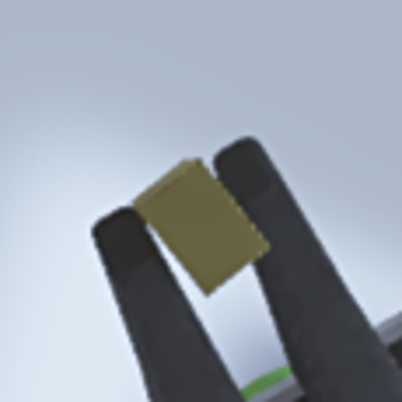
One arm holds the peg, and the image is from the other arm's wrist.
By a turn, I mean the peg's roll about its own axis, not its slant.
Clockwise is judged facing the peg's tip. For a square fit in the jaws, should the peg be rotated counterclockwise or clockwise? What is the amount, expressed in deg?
Clockwise, 9 degrees
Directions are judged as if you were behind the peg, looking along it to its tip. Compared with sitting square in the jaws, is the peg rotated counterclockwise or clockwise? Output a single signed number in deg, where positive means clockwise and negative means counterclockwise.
9
